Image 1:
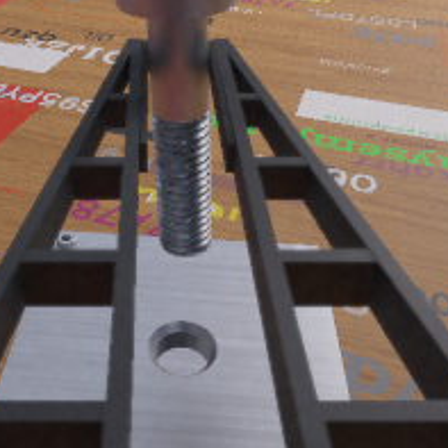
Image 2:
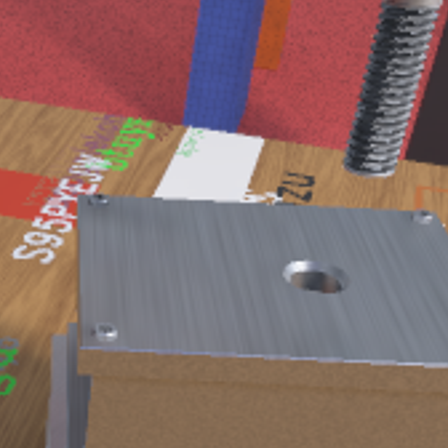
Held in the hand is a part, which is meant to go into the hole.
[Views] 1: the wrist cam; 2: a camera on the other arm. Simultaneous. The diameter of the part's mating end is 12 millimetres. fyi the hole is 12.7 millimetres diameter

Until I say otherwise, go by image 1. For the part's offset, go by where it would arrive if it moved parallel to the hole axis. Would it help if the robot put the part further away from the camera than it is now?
No
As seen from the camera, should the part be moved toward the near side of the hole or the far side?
near
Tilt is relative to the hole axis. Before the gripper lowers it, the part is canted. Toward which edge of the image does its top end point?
Left
